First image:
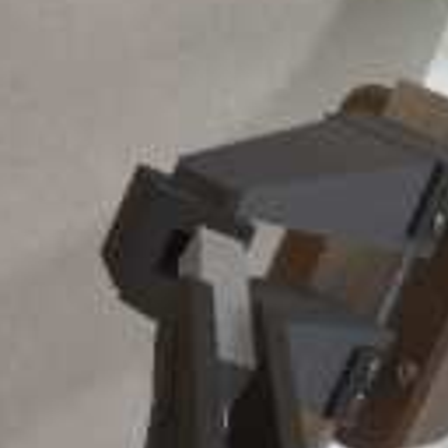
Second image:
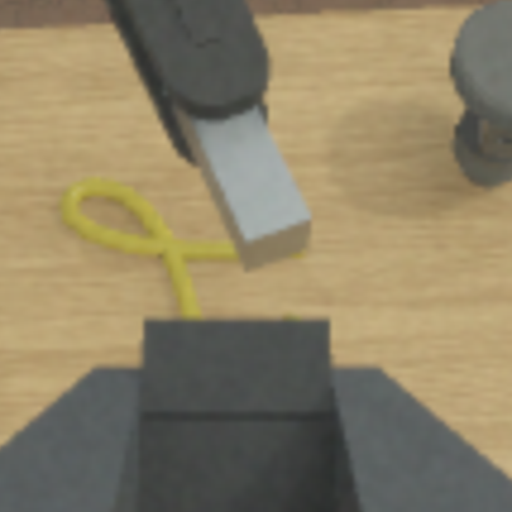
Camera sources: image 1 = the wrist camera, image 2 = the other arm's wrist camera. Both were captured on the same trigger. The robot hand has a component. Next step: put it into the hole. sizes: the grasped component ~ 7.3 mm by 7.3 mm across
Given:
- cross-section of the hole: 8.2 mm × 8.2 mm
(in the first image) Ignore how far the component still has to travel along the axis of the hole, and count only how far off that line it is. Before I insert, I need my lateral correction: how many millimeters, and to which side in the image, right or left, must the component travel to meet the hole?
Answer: 1.5 mm, left
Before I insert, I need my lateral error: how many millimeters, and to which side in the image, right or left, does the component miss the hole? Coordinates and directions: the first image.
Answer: 1.5 mm, right
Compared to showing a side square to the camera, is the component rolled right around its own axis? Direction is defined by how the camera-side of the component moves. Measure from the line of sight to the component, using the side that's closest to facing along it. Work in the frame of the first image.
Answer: Yes
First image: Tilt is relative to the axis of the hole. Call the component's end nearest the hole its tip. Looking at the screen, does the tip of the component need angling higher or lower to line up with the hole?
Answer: Lower
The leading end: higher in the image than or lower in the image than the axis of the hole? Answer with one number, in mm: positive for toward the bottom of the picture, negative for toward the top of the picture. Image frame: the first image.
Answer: -4.2
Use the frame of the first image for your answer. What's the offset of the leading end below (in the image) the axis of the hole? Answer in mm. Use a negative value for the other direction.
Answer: -4.2
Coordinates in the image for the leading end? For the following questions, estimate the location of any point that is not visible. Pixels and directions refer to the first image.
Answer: (210, 252)
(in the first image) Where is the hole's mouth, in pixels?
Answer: (186, 258)
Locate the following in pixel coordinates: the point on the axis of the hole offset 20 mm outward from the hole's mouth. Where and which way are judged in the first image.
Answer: (210, 293)
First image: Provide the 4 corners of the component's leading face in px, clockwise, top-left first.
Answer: (199, 225), (243, 242), (221, 278), (178, 262)
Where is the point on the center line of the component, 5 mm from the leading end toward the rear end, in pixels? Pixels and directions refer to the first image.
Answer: (211, 271)
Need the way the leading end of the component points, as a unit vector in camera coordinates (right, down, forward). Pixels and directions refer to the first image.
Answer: [0.01, -0.34, 0.94]
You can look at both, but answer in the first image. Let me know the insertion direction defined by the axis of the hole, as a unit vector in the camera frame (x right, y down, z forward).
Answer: [-0.14, 0.00, 0.99]
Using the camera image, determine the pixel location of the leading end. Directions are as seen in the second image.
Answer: (278, 246)
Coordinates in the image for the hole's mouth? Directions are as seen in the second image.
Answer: (236, 353)
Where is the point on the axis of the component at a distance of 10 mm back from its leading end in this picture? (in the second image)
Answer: (242, 170)
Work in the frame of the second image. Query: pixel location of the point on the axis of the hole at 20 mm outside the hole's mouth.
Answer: (236, 182)
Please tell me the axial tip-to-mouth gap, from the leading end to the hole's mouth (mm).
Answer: 12.3
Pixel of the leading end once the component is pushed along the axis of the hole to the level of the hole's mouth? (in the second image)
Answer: (280, 354)
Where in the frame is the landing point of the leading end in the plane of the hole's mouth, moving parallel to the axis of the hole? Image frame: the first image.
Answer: (195, 233)
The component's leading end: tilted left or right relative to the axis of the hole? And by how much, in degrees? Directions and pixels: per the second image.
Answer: 22° right
